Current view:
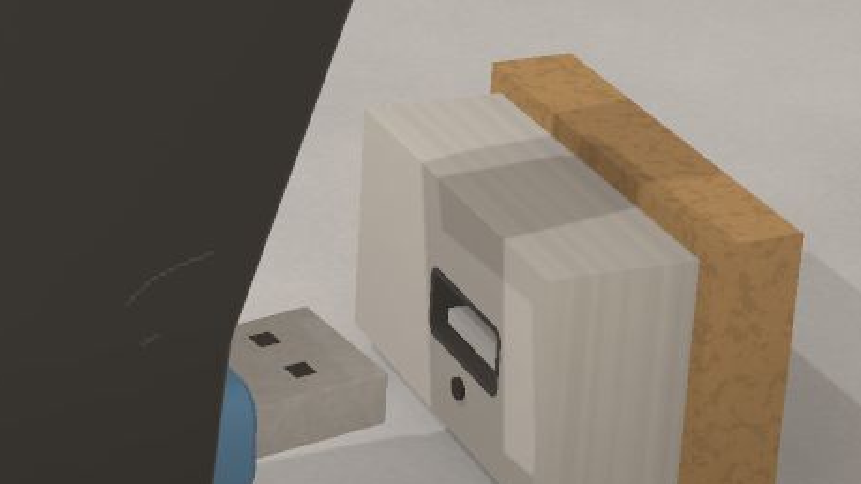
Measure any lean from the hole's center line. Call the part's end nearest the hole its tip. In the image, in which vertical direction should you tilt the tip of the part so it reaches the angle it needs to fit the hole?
Down
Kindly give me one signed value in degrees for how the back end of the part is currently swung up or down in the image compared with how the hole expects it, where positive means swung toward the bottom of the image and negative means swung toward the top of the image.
+6°
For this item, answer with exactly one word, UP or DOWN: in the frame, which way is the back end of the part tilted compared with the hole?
DOWN
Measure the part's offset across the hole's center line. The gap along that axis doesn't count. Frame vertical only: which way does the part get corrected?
Toward the top
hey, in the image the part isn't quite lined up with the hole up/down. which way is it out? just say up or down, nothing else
down
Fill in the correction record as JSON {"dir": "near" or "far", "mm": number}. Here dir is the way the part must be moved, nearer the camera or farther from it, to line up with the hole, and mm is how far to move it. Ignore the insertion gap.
{"dir": "far", "mm": 15.3}
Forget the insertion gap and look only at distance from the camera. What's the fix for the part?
Move it away from the camera.
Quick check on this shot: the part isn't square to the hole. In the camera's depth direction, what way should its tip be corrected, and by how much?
Toward the camera, 7°
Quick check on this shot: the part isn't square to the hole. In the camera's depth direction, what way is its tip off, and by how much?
Away from the camera, 7°
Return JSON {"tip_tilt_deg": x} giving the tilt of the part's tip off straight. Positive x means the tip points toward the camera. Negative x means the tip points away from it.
{"tip_tilt_deg": -7}
